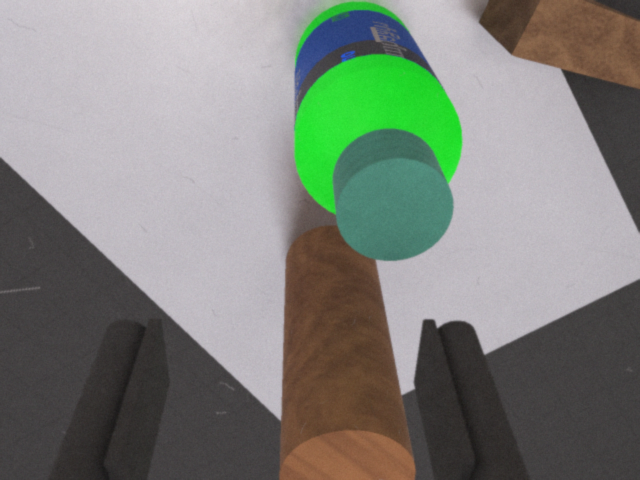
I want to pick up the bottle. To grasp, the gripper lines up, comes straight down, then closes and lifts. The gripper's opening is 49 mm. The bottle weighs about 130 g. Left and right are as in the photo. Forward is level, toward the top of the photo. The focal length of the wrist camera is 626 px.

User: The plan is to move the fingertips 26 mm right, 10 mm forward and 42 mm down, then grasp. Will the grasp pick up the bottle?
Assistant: Yes.
